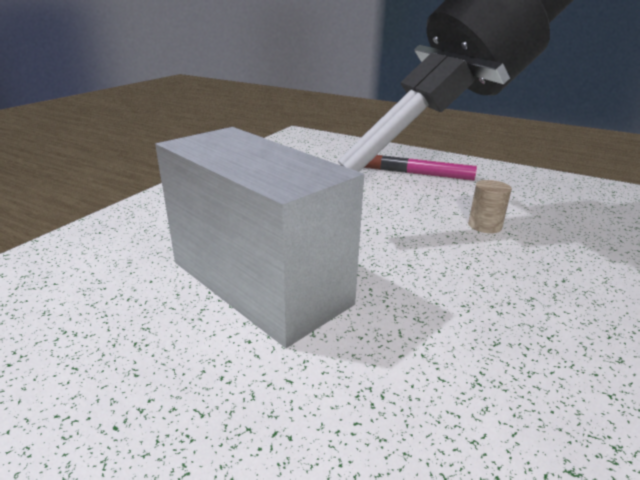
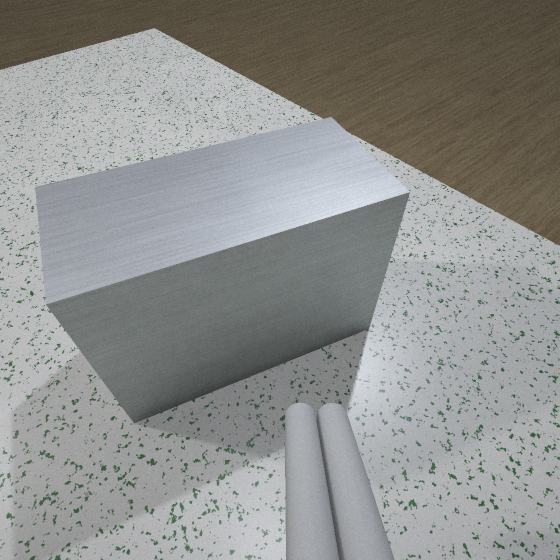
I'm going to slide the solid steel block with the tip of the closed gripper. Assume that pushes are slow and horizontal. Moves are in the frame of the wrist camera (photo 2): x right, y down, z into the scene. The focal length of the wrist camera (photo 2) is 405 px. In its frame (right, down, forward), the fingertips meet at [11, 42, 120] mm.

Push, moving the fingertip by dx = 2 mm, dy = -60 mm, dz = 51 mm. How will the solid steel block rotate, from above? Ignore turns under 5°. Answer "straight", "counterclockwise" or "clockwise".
counterclockwise
